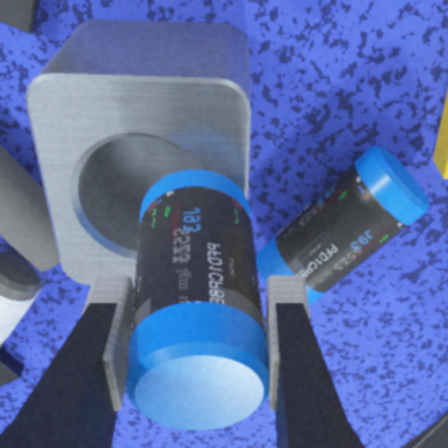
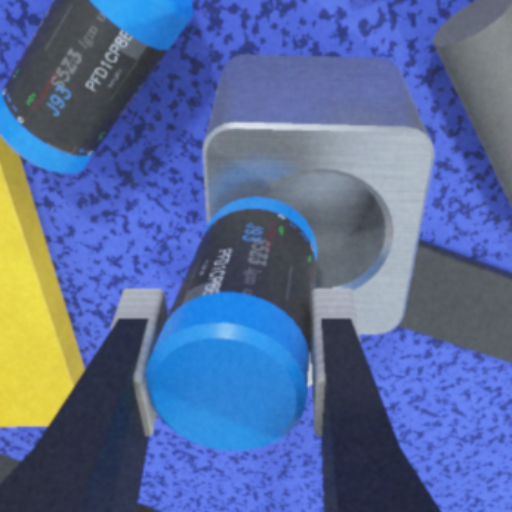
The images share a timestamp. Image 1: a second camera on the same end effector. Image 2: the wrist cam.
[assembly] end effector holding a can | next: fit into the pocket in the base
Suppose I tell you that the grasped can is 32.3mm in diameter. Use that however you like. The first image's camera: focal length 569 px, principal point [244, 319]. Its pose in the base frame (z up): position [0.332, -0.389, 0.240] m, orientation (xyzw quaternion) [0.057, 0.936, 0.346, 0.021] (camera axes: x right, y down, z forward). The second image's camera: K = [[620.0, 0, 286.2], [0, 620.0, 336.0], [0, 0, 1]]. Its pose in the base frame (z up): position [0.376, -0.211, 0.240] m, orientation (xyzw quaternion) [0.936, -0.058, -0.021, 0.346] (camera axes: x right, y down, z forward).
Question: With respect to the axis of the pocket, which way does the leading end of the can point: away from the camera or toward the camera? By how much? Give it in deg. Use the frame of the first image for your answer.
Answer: 6 degrees toward
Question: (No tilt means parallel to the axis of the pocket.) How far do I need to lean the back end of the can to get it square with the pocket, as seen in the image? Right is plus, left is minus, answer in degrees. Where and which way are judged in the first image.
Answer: -6°
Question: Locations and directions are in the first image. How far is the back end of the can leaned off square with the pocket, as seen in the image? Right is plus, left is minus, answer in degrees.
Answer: 6°
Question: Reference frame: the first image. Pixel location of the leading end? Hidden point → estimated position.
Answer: [195, 212]
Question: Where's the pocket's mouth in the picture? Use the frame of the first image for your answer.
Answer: [142, 202]
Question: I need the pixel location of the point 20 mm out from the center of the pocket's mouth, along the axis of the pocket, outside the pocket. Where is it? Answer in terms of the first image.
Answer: [133, 237]
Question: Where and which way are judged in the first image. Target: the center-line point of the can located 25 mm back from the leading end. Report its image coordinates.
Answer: [197, 269]
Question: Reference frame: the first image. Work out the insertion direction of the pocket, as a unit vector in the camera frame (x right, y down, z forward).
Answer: [0.00, -0.65, 0.76]
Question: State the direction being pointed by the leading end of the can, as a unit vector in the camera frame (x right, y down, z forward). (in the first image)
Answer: [-0.07, -0.73, 0.68]
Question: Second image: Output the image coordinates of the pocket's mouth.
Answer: [317, 238]
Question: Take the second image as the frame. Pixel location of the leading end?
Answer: [260, 248]
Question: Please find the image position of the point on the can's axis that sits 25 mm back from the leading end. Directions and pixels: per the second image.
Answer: [249, 292]
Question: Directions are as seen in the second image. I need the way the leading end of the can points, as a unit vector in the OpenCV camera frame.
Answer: [0.07, -0.56, 0.83]
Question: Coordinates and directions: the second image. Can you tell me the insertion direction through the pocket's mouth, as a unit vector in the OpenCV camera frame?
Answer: [0.00, -0.65, 0.76]
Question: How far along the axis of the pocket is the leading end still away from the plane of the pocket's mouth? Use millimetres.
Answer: 5.8 mm
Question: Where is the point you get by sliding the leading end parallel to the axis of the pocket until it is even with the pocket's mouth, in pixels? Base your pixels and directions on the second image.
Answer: [260, 237]
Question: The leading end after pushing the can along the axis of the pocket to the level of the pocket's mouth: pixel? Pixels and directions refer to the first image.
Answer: [197, 203]
